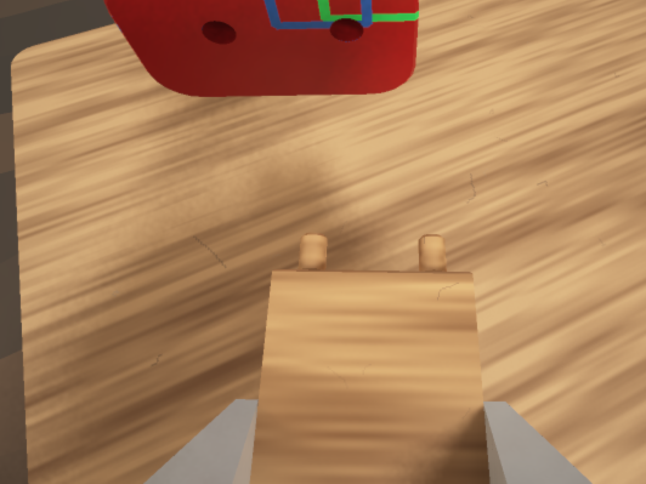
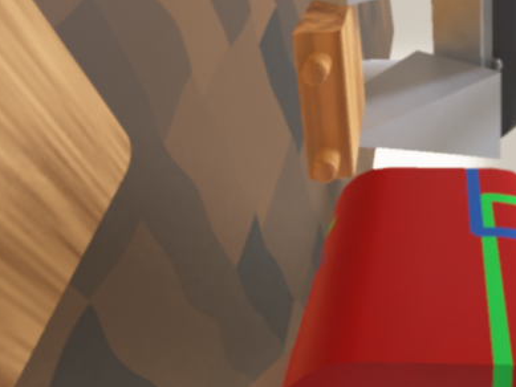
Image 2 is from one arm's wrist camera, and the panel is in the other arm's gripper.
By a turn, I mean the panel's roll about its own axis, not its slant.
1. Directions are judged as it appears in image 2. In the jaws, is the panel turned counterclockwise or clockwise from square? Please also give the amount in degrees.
0 degrees
